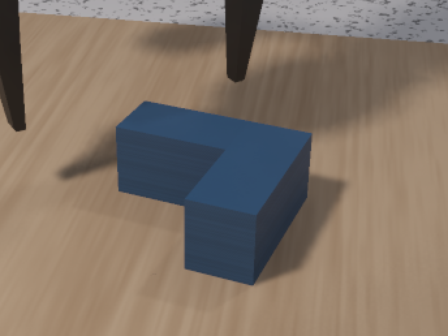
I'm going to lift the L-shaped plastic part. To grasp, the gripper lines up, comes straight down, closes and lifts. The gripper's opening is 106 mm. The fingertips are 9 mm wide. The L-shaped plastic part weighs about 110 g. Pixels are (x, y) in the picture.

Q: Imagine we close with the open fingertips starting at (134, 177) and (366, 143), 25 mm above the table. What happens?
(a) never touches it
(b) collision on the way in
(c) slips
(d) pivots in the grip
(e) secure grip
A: e
